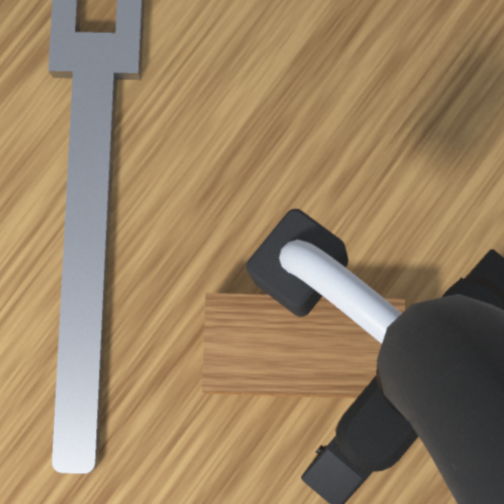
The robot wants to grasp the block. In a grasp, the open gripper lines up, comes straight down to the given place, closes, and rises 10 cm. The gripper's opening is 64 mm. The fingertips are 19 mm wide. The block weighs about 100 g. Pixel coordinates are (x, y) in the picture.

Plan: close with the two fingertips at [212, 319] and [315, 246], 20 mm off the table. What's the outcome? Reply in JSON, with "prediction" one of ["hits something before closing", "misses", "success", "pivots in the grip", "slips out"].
{"prediction": "hits something before closing"}
